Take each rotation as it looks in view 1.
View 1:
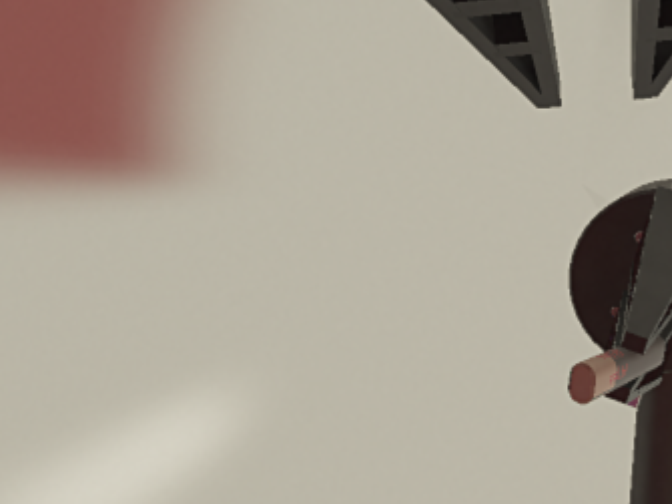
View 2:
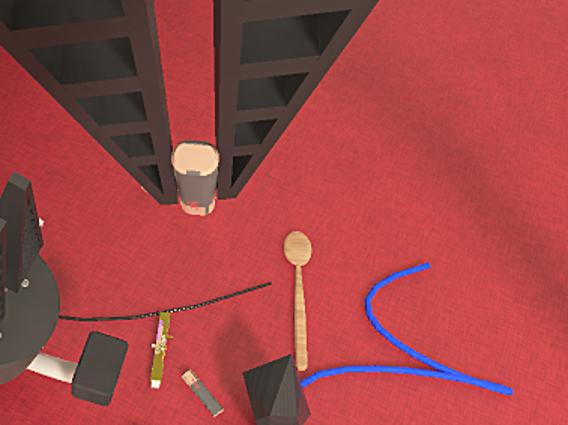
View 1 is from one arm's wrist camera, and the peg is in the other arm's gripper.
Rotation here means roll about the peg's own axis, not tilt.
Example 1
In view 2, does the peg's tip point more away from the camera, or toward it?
away
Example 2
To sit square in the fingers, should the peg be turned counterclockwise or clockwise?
clockwise
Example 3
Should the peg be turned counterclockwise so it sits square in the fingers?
no
